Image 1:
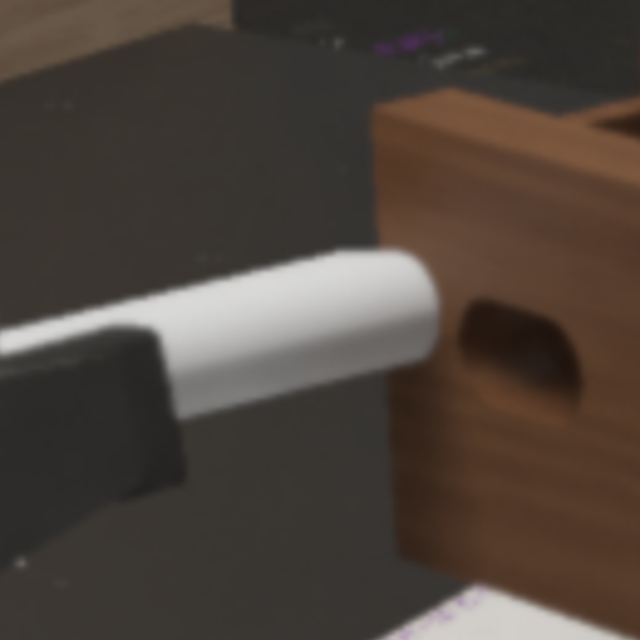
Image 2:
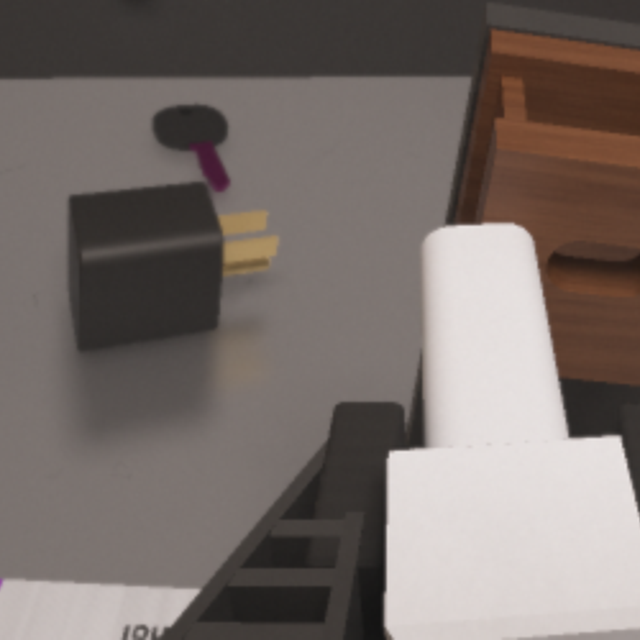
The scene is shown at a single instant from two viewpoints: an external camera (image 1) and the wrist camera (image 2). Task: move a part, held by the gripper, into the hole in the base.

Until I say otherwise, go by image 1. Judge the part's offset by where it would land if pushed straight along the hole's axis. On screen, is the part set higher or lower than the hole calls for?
higher
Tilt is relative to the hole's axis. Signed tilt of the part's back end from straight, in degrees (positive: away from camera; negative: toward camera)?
-3°
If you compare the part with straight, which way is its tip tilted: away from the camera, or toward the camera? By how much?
Away from the camera, 3 degrees
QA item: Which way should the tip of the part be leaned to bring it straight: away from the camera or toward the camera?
The tip should be leaned 3° toward the camera.
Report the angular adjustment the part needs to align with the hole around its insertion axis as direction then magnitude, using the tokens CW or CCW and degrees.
CW 10
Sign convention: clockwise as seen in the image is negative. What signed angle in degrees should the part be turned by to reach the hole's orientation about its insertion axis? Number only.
-10
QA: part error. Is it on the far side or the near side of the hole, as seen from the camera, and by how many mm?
Far side, 15.0 mm
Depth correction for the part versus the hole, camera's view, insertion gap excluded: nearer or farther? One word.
nearer
